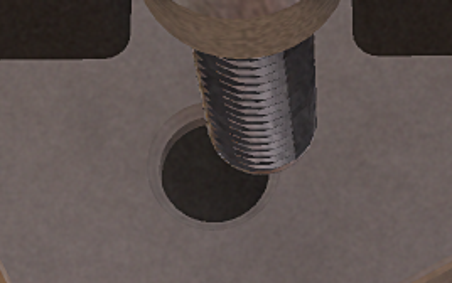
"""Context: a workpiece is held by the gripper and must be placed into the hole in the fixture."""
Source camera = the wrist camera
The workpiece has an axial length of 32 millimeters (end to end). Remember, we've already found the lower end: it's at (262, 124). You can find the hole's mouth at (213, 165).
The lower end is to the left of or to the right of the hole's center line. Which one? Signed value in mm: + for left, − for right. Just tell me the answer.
-4.0

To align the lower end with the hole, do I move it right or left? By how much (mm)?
left, 4.0 mm

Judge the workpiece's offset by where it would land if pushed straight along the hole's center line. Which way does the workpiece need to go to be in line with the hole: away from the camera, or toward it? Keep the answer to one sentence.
It needs to go away from the camera.

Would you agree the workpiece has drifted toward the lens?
Yes

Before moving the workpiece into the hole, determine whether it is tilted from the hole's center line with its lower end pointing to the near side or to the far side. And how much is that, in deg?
near side, 0.9 degrees

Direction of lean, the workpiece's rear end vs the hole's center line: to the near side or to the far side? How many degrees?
far side, 0.9 degrees
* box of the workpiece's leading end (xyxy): [208, 73, 315, 175]
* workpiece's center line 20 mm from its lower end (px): (248, 2)
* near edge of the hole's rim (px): (222, 218)
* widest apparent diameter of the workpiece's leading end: 108 px
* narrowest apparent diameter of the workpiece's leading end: 102 px
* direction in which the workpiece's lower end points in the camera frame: [0.02, 0.16, 0.99]
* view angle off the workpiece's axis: 21.1 degrees
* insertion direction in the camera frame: [0.02, 0.14, 0.99]
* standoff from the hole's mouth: 9.1 mm
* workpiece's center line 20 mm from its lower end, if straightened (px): (247, 7)
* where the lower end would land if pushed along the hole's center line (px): (267, 165)
